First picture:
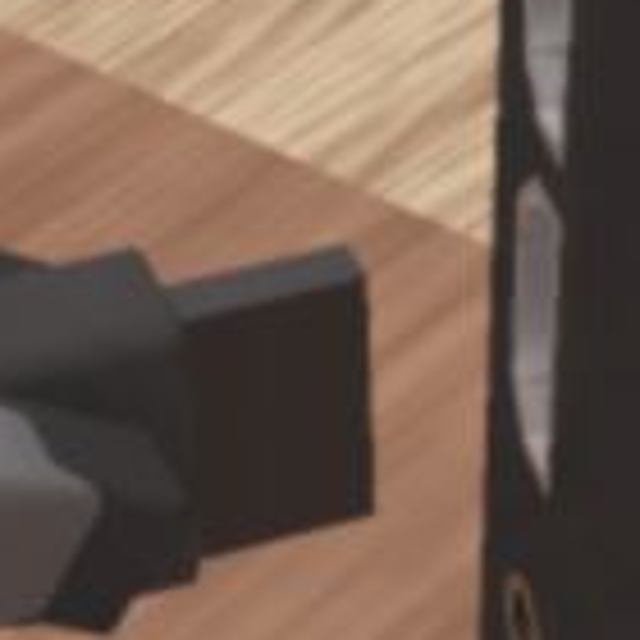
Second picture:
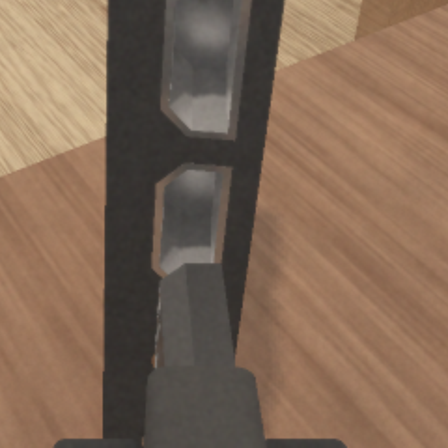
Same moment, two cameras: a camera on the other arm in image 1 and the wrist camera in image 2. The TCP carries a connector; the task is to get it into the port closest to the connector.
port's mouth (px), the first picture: [535, 323]
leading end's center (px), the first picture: [356, 369]
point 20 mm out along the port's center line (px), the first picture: [287, 359]
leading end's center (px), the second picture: [185, 319]
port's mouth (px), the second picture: [189, 230]
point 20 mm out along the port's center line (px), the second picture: [184, 345]
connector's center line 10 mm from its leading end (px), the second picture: [191, 388]
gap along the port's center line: 14.5 mm
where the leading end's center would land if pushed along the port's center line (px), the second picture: [188, 239]
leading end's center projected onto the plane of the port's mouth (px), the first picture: [534, 343]
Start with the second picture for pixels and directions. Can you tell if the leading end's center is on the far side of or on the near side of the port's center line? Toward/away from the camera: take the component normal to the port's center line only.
far side
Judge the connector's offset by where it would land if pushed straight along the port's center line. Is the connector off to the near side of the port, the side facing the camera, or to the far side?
far
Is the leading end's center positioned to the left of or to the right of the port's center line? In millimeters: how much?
0.0 mm
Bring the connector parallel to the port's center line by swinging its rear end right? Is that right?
no
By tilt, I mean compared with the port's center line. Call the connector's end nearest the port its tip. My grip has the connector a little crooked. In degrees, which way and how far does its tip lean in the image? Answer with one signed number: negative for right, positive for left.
6°
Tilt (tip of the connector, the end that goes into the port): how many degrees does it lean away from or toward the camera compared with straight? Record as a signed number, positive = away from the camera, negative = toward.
-2°
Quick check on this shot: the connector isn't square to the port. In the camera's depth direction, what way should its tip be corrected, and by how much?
Away from the camera, 2°
